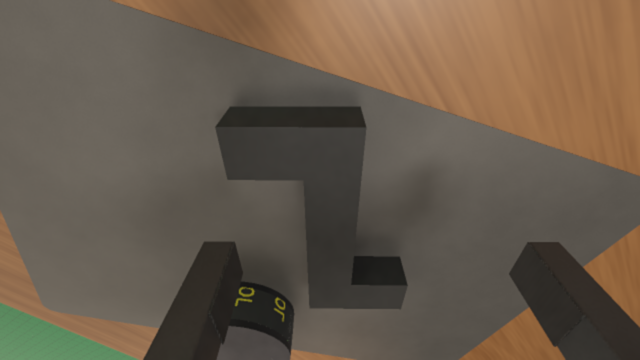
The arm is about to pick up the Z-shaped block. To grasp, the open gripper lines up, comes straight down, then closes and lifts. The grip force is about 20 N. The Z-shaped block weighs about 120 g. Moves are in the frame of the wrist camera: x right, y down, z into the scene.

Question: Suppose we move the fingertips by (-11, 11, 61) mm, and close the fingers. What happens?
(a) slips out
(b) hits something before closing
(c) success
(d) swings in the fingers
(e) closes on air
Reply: e
